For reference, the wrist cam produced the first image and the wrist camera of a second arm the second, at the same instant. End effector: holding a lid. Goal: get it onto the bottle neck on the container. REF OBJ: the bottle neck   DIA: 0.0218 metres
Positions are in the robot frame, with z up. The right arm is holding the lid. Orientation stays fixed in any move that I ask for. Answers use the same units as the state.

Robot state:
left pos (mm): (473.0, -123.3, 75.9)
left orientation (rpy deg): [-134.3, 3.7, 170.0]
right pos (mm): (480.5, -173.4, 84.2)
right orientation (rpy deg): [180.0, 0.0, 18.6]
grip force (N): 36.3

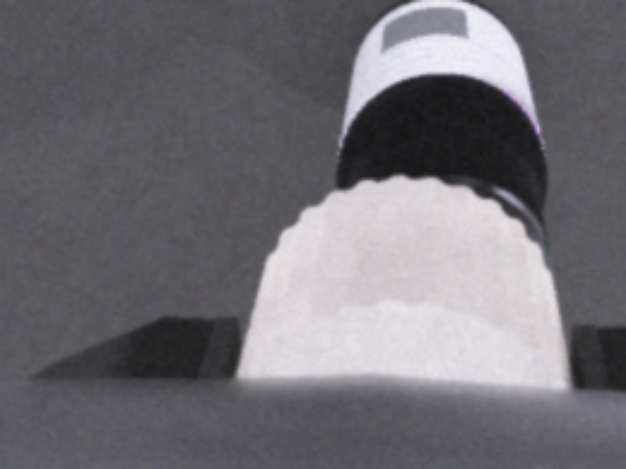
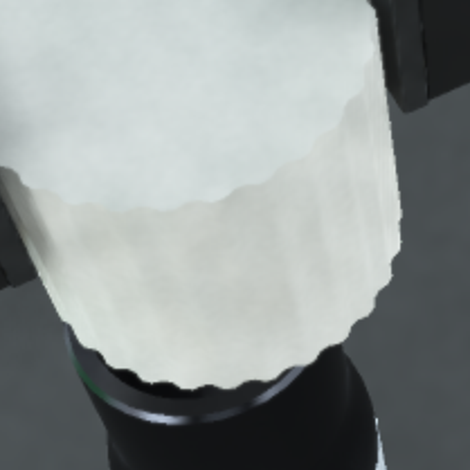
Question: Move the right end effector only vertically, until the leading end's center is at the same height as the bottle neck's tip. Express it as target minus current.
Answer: (0.0, 0.0, -8.4)
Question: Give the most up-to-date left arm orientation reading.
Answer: [-134.3, 3.7, 170.0]
